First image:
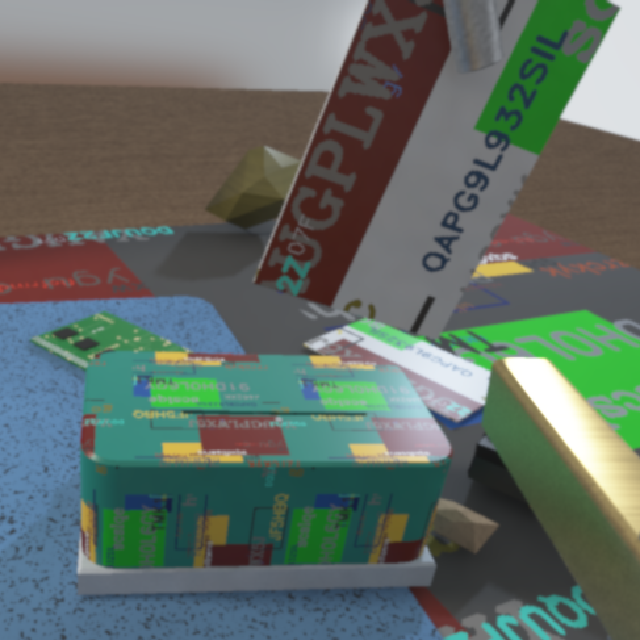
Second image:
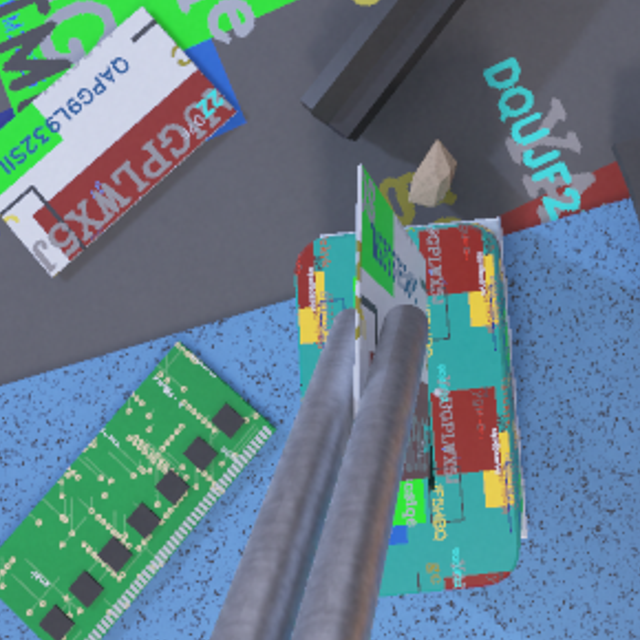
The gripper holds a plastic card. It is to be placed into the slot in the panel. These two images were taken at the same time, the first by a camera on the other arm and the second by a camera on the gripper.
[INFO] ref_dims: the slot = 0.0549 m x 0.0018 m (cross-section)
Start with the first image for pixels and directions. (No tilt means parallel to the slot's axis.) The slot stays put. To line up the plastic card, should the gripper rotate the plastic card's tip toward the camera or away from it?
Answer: Rotate the tip 4° away from the camera.
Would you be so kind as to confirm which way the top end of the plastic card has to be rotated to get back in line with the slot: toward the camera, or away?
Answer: Toward
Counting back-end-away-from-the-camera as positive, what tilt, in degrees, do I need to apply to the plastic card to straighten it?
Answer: -4 degrees
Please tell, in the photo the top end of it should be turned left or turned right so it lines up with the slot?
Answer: left
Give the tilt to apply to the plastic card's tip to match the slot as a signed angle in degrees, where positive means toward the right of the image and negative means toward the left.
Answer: +14°
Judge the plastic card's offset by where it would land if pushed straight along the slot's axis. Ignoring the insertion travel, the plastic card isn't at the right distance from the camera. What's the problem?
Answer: It's too close to the camera.
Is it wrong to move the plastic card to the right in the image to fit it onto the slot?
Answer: Yes
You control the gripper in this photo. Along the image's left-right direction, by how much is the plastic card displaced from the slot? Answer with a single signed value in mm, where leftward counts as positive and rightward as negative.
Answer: -15 mm
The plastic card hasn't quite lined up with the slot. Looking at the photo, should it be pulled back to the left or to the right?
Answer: It should be pulled back to the left.
